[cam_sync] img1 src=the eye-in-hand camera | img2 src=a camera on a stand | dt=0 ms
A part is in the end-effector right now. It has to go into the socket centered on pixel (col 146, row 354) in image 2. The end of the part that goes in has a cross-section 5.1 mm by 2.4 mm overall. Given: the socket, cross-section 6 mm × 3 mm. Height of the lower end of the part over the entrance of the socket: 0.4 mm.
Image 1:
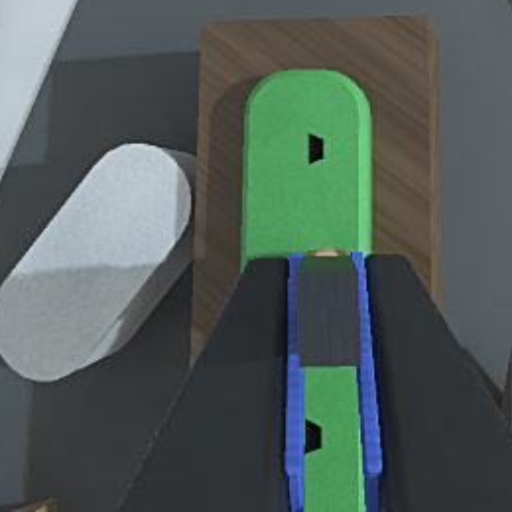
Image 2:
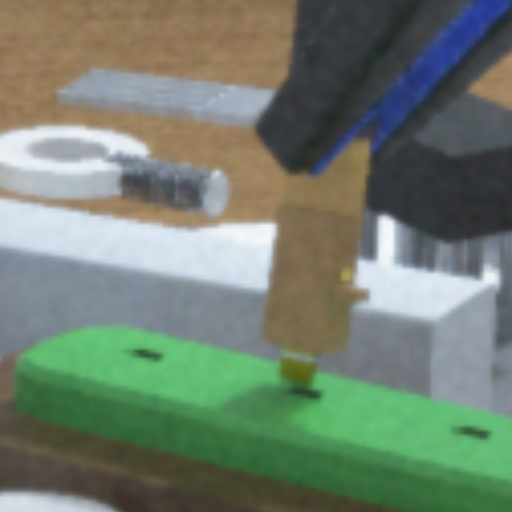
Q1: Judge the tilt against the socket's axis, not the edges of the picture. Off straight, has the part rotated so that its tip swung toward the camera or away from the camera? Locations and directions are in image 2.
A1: Toward the camera

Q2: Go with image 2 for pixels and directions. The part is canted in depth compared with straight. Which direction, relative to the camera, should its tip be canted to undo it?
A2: Away from the camera

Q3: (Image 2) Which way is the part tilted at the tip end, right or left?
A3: Left

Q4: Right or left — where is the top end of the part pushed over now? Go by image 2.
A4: It is pushed over to the right.

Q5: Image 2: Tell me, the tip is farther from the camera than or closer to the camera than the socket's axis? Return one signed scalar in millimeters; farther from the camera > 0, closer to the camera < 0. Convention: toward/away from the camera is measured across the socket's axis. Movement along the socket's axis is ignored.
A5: -11

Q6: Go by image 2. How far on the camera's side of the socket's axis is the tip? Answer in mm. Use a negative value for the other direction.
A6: 11
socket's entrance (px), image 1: (316, 148)
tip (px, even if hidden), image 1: (327, 274)
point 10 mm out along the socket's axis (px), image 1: (304, 146)
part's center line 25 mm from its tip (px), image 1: (327, 287)
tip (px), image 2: (299, 381)
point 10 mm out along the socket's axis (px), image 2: (148, 281)
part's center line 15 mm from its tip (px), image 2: (313, 267)
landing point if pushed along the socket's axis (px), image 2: (299, 384)
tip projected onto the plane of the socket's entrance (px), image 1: (327, 274)
